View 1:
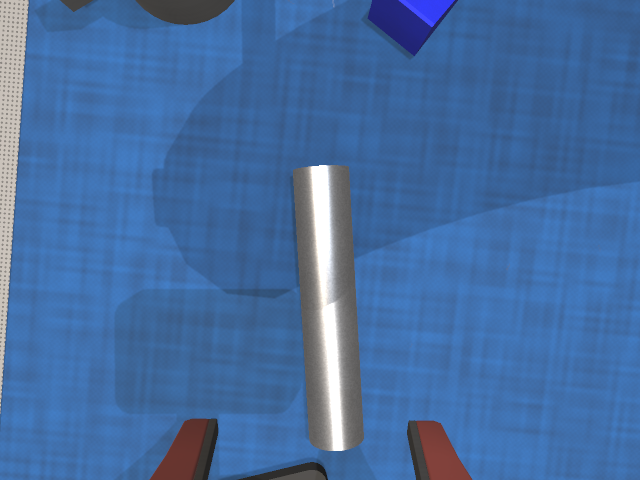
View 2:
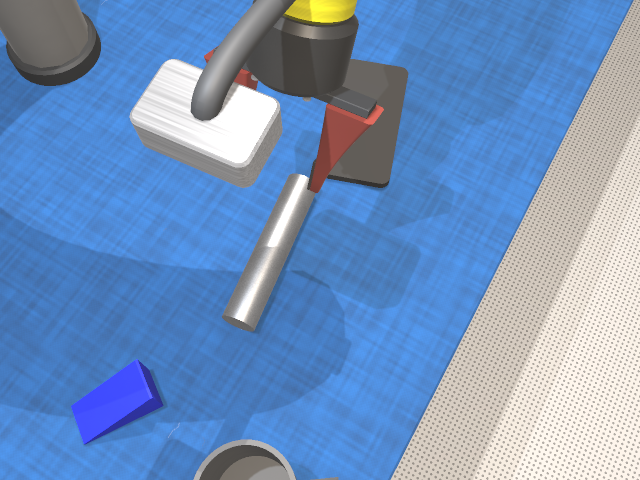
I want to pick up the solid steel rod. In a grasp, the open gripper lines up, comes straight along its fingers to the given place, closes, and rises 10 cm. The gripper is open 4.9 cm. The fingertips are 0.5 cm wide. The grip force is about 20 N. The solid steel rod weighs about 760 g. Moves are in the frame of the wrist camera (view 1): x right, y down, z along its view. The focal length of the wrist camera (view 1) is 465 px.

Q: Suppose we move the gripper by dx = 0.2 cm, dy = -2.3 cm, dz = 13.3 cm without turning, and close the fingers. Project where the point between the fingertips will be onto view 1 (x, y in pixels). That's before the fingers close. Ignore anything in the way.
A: [319, 286]

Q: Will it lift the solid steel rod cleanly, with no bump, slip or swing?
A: Yes

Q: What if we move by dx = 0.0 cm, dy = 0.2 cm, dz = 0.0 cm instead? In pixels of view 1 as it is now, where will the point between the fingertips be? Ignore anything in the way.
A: [313, 431]

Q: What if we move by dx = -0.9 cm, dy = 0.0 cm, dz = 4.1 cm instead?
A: [287, 378]

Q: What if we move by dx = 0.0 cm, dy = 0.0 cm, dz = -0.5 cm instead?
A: [312, 433]

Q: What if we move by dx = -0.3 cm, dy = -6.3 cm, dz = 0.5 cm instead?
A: [303, 184]
